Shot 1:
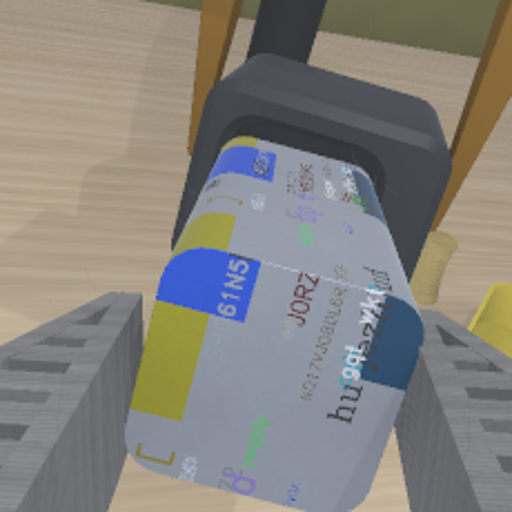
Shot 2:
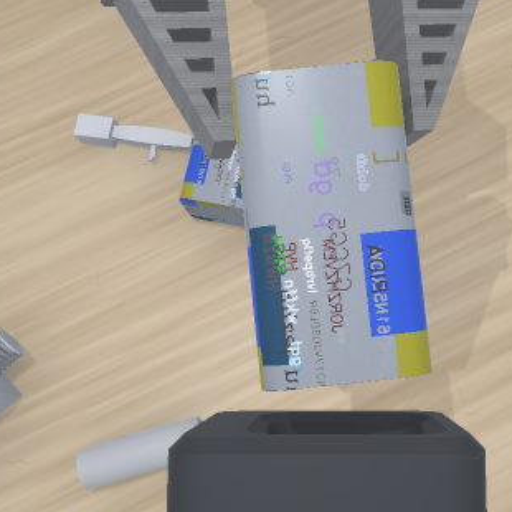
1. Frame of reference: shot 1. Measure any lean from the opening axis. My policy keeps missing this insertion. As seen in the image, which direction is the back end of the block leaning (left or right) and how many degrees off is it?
Right, 5.8 degrees

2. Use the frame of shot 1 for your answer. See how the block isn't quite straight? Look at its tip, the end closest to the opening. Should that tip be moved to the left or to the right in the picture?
Right

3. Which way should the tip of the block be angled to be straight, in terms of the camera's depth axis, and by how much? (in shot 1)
Toward the camera, 4.4°

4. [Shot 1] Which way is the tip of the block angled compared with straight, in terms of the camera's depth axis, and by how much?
Away from the camera, 4.4°

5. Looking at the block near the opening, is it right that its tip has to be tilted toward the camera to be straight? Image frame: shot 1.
Yes

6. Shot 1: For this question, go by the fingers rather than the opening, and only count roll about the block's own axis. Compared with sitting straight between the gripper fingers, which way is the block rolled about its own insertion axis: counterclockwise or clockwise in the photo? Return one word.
clockwise
